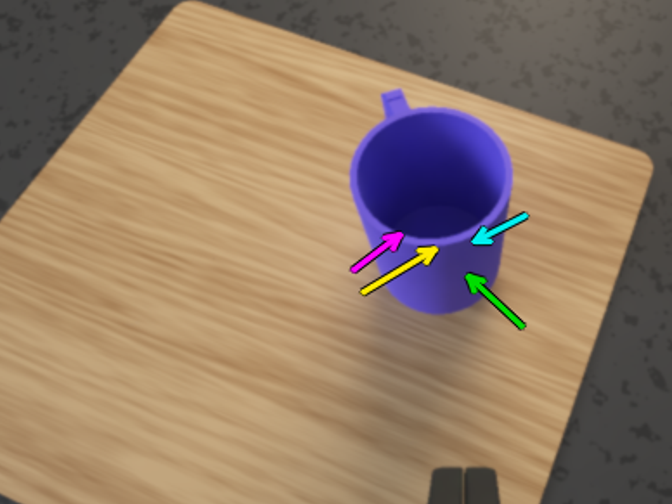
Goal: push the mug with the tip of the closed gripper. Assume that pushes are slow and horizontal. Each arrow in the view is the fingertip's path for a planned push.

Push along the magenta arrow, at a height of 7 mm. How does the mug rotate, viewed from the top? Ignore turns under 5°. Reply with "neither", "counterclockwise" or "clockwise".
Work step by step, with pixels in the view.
The push goes from (353, 270) to (399, 235).
In the view, it goes mostly right.
The center of mass is at (433, 218). Projected to the push's height, it's at (436, 244).
The push's line passes above the center of mass.
Pushing right, above the center of mass, turns it clockwise.
Answer: clockwise
